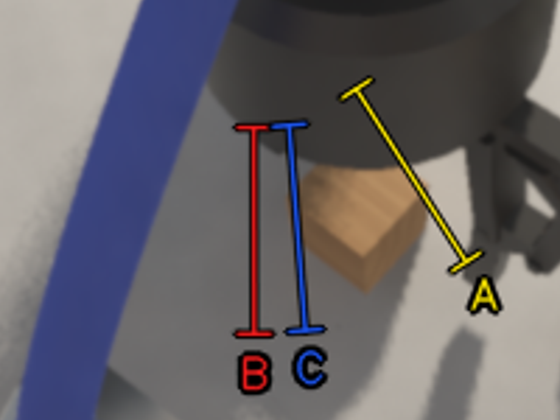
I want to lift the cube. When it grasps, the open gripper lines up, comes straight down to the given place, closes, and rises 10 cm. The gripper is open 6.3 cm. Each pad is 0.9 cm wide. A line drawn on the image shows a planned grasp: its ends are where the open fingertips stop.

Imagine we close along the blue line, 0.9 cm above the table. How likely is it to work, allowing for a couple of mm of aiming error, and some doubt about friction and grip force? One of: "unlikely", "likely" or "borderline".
unlikely
